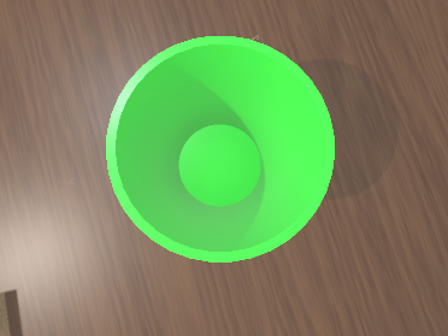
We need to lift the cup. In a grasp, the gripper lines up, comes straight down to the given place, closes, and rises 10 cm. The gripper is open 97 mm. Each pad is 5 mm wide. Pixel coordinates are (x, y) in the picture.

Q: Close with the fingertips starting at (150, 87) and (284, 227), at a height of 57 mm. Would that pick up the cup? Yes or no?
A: Yes
